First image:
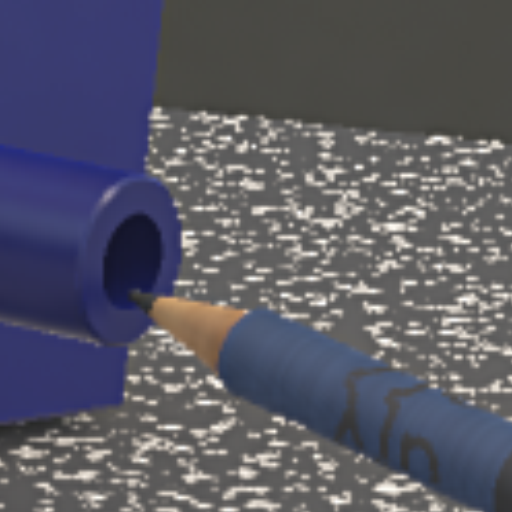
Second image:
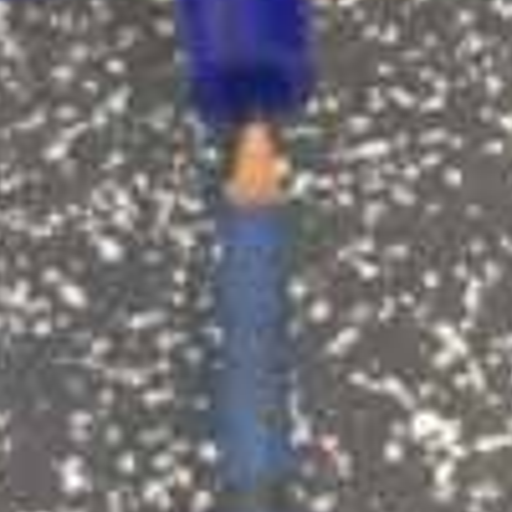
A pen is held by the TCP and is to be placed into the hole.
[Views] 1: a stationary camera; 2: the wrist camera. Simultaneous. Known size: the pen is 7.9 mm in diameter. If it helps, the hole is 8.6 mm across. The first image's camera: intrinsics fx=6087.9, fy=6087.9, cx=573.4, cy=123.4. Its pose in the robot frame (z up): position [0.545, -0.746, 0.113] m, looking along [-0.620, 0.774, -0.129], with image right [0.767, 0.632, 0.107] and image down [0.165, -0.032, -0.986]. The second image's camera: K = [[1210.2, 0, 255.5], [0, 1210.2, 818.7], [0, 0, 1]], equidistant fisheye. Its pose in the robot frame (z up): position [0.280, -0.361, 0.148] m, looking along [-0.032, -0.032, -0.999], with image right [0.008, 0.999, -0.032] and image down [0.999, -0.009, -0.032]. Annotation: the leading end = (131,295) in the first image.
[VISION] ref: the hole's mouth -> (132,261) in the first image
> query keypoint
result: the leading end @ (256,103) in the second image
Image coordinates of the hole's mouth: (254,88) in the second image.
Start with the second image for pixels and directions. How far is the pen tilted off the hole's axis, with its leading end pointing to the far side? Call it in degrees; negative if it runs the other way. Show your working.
If it were straight, the pen would be seen about 54° from end-on
It's seen about 63° from end-on
Its rear end leans 63 - 54 = 9° to the far side, so its leading end points to the near side
Final answer: -9

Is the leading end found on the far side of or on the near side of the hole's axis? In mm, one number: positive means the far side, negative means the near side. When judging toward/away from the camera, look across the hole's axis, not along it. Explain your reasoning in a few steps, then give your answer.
The second image: leading end at (256,103), hole at (254,88)
The first image: leading end at (131,295), hole at (132,261)
Let g be the gap along the axis, d the offset away from the second image's camera, and s the offset to the right in the second image
s ≈ -0.1 mm
In the second image it looks 1.9 mm out along the axis: 0.81 g + 0.59 d = 1.9
In the first image it looks 2.8 mm across the axis (down is positive): 0.97 d - 0.25 s = 2.8
Solving: g = 0.3 mm, d = 2.9 mm
Final answer: 2.9
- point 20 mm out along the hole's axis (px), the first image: (321,302)
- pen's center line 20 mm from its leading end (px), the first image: (295,372)
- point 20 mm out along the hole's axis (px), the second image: (277,230)
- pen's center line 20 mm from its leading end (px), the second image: (256,256)
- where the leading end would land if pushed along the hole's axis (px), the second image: (255,102)
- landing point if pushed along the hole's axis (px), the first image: (129,294)
